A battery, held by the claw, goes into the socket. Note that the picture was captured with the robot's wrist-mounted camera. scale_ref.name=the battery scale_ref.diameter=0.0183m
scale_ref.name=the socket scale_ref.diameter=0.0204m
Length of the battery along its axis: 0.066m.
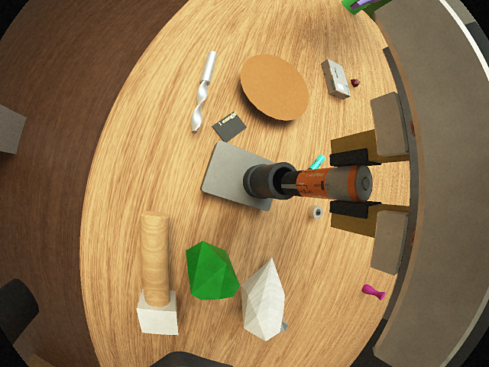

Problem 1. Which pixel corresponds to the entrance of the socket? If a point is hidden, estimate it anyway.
(284, 181)

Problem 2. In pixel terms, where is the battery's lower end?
(290, 183)

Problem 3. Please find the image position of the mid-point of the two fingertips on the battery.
(339, 183)

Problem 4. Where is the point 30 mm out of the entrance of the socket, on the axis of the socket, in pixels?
(310, 180)

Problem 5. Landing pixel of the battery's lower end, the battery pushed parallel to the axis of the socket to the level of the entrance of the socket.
(289, 183)

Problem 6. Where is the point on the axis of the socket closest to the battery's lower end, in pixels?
(286, 180)

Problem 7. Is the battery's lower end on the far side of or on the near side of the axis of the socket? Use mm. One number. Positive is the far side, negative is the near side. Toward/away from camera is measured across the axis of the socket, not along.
4

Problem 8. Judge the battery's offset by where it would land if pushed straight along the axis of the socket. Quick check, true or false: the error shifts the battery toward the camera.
False

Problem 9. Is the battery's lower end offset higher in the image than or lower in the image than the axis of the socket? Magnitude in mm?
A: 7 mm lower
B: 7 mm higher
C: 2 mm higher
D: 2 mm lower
D

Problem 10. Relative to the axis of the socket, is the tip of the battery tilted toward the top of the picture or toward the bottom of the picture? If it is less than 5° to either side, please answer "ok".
ok
